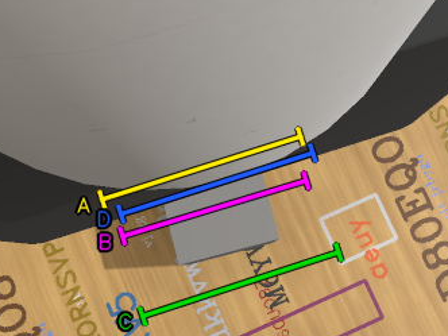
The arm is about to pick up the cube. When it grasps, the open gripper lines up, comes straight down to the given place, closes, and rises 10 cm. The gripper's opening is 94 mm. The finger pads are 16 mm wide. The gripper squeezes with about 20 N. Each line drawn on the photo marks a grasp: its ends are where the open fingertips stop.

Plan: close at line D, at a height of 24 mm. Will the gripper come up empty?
No
